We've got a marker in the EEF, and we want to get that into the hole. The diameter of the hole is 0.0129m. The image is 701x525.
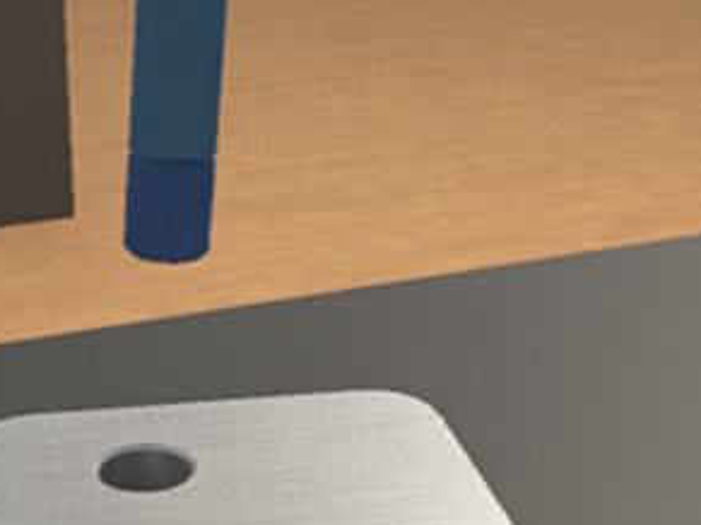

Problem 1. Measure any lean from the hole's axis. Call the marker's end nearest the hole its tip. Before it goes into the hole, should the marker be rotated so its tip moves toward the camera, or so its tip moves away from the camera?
It should be rotated so its tip moves away from the camera.
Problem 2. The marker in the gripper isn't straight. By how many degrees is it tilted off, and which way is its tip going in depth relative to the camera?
3°, tip toward the camera
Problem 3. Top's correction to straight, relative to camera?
3° toward the camera.
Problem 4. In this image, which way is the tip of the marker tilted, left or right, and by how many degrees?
Left, 5 degrees
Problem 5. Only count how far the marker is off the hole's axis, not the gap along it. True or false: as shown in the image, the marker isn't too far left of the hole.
True
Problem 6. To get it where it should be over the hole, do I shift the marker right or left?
left
